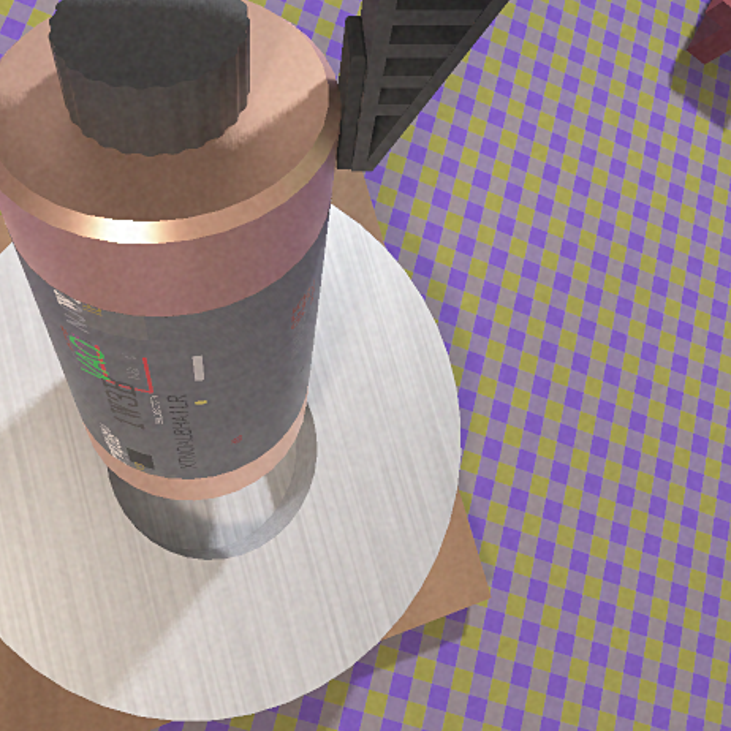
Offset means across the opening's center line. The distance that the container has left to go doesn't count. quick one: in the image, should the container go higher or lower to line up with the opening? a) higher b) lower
b
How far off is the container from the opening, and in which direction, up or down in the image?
12.4 mm up
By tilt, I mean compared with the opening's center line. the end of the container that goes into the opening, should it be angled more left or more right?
left
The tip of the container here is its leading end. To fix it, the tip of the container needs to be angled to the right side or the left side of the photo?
It needs to be angled to the left side.
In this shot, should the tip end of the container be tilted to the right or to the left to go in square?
It should be tilted to the left.
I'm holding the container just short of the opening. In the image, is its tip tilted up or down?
Down
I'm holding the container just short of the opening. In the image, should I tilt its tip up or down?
Up
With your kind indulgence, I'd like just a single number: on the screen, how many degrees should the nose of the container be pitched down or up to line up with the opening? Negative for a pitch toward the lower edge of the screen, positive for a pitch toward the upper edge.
+23.7°
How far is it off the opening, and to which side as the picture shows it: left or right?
7.4 mm to the left
